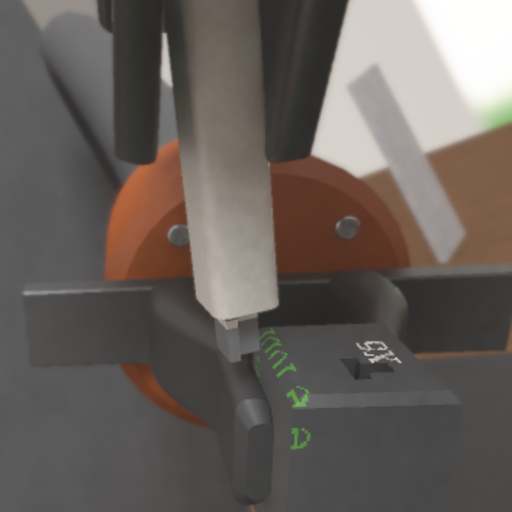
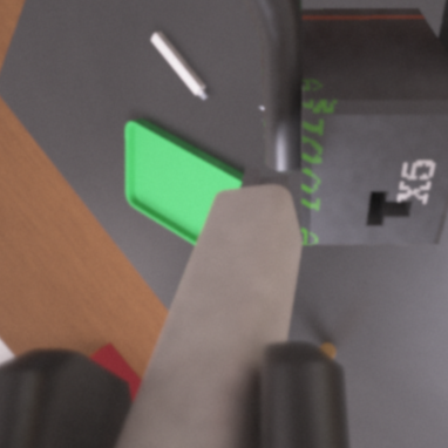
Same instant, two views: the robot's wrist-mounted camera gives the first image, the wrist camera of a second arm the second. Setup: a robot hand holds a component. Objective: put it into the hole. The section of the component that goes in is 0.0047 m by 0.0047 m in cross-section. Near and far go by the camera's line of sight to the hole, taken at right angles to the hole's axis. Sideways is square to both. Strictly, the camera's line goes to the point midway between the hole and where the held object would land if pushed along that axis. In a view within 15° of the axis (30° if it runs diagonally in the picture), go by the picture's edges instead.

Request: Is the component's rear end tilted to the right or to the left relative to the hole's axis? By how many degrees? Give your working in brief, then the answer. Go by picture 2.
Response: Tip at (269, 182)
30 mm back along its center line: (209, 407)
If it were straight, that would be at (253, 405)
The difference has a component of 44.0 px to the left
At about 13.0 px/mm, that's 44.0 / 13.0 = 3.4 mm
Its rear end leans asin(3.4 / 30) = 7° that way, so its tip points to the right
=> Left, 7 deg

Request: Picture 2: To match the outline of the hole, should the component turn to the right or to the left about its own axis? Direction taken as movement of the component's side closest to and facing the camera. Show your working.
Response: Across its tip, its midline runs from (251, 184) to (288, 180)
Matched to the hole, that would run from (250, 181) to (289, 183)
So it's rolled about 12° to the left
=> Right

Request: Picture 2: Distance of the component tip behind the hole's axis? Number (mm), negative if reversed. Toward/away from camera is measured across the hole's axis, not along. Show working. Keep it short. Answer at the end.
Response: Picture 2: tip at (269, 182), hole at (389, 209)
Picture 1: tip at (240, 351), hole at (369, 367)
Let g be the gap along the axis, d the offset away from picture 2's camera, and s the offset to the right in picture 2
s ≈ -14.4 mm
In picture 2 it looks -6.7 mm out along the axis: 0.61 g + 0.78 d + 0.15 s = -6.7
In picture 1 it looks -0.6 mm out along the axis: 0.89 g - 0.4 d + 0.25 s = -0.6
Solving: g = 0.6 mm, d = -6.3 mm
=> -6.3

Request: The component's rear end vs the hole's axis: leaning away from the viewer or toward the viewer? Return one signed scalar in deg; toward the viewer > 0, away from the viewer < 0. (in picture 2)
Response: 0
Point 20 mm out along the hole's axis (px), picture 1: (388, 212)
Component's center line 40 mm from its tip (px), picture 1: (211, 31)
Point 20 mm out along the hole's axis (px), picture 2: (419, 332)
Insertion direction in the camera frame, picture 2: [0.01, -0.69, 0.72]
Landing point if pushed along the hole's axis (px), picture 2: (270, 180)
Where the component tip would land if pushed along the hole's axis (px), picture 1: (240, 355)
